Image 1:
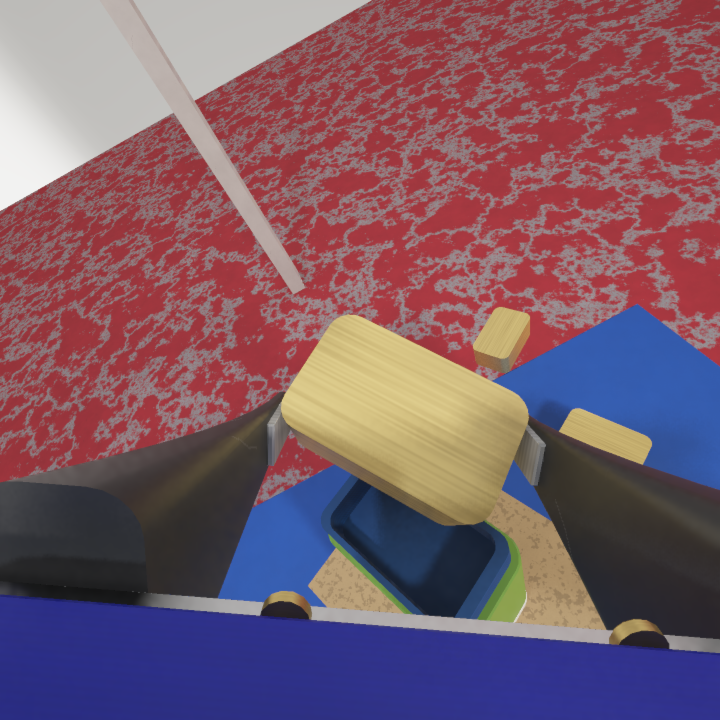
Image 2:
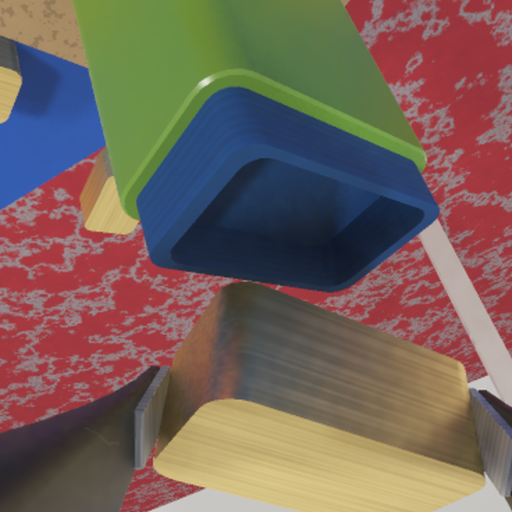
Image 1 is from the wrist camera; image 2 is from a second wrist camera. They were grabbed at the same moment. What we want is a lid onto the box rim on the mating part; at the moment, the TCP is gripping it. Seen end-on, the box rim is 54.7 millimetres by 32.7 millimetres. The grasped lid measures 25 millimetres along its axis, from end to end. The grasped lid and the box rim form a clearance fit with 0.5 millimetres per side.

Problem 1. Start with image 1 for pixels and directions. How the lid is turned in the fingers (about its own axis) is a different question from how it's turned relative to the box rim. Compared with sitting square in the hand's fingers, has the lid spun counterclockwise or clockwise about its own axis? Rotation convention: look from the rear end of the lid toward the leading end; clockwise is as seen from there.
clockwise
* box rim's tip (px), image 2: (305, 235)
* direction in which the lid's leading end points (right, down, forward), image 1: [-0.01, 0.38, 0.92]
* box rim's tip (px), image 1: (406, 531)
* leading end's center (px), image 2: (317, 366)
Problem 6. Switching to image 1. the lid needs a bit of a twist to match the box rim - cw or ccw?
cw
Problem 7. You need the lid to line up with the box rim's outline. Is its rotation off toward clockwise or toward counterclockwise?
It's off toward counterclockwise.
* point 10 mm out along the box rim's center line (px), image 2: (322, 278)
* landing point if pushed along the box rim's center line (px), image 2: (292, 299)
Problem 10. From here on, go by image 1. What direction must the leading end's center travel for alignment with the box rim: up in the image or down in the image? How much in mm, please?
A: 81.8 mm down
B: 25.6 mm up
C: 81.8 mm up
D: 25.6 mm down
D
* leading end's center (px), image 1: (395, 431)
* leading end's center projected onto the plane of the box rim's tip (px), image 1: (408, 452)
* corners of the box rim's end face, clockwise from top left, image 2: (244, 136), (449, 210), (341, 294), (139, 264)
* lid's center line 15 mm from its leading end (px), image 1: (400, 419)
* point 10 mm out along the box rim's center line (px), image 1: (398, 522)
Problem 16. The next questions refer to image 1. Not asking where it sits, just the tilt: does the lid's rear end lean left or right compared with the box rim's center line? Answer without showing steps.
right
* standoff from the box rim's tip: 17.5 mm
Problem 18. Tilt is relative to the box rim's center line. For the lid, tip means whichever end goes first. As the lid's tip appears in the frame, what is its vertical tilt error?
Tip tilted up
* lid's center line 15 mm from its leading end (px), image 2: (317, 427)
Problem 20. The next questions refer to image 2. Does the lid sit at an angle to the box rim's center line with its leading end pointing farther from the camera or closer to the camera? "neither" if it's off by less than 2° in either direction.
farther
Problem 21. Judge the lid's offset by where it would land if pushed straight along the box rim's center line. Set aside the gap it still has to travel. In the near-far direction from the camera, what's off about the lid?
It's too far from the camera.
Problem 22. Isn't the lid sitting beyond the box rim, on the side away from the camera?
Yes
